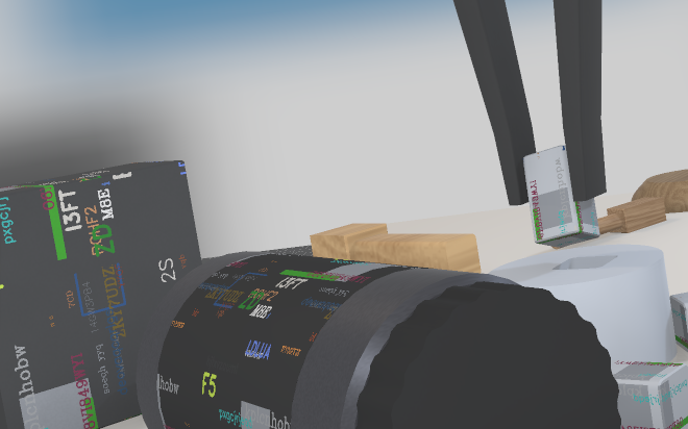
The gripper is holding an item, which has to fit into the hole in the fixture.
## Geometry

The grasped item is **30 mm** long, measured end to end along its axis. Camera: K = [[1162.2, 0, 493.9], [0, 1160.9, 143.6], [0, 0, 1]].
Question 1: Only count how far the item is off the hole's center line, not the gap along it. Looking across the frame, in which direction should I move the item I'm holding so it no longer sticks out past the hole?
To the right.
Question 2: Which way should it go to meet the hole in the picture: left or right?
Right
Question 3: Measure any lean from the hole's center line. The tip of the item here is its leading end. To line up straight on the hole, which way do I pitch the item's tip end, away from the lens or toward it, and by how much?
Away from the lens, 21°
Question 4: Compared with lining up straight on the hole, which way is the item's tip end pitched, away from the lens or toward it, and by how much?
Toward the lens, 21°
